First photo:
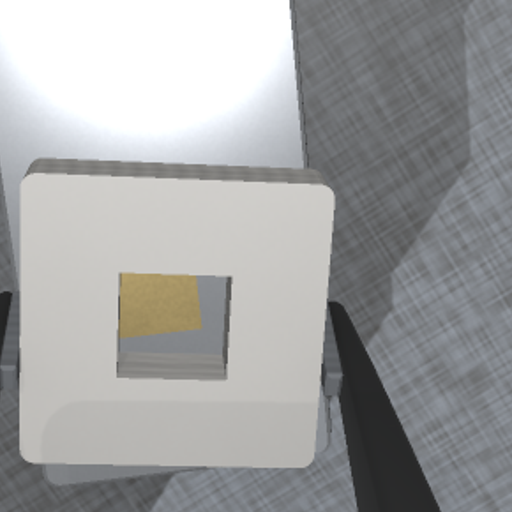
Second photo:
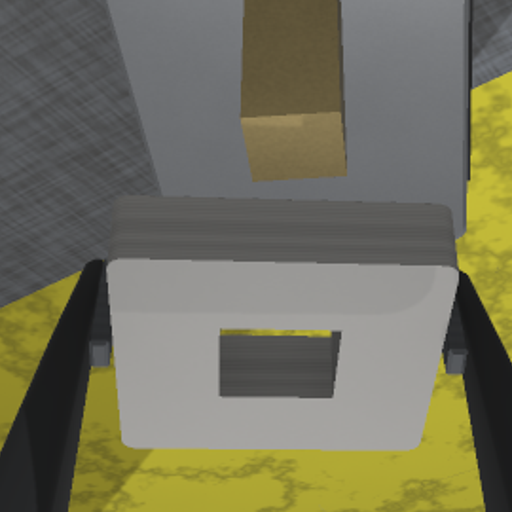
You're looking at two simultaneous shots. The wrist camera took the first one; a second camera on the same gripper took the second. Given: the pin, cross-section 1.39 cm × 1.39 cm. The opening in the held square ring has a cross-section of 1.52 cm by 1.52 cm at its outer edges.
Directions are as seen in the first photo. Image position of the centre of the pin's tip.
(155, 293)

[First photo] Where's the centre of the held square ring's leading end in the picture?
(172, 304)

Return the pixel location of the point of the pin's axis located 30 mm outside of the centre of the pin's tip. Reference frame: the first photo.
(157, 347)

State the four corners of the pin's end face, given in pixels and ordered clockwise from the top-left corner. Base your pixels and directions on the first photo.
(108, 257), (192, 247), (202, 328), (118, 338)

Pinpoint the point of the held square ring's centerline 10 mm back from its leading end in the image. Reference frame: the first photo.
(173, 327)

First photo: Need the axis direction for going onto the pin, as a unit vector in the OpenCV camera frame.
[-0.08, -0.24, 0.97]

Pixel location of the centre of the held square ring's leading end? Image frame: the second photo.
(278, 301)

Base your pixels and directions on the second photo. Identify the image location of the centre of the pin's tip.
(295, 147)

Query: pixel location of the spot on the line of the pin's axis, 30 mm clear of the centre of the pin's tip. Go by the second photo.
(295, 325)

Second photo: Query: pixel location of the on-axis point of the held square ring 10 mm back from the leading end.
(278, 363)

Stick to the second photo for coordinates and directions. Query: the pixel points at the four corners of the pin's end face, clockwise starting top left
(240, 118), (340, 111), (347, 176), (252, 181)

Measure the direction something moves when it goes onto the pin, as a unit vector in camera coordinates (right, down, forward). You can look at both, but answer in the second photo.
[-0.03, -0.80, 0.60]

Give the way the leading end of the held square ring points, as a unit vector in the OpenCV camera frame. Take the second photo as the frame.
[-0.05, -0.76, 0.64]

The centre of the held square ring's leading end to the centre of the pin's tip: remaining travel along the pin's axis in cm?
2.34 cm

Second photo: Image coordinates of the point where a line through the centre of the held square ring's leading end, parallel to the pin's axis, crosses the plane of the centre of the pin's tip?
(278, 168)

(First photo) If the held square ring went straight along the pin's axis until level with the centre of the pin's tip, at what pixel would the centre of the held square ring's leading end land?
(169, 266)

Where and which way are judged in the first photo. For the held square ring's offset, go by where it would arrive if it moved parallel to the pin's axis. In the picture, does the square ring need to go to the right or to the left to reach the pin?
It needs to go to the left.

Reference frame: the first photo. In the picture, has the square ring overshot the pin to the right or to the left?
It has overshot to the right.

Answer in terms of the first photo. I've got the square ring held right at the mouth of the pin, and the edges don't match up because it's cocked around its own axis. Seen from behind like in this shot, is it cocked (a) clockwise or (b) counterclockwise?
a

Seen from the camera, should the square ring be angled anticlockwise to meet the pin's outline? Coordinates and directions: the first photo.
Yes

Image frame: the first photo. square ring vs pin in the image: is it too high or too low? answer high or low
high

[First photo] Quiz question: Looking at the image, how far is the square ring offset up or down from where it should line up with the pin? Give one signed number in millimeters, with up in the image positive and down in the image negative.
+4.5 mm

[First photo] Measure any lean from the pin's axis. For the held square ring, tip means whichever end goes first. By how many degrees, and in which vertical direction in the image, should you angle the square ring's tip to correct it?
3° down

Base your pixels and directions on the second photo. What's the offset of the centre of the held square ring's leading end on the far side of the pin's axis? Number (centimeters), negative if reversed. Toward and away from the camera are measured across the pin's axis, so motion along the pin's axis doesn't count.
0.45

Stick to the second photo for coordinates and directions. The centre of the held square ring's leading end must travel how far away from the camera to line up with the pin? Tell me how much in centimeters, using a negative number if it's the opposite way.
-0.45
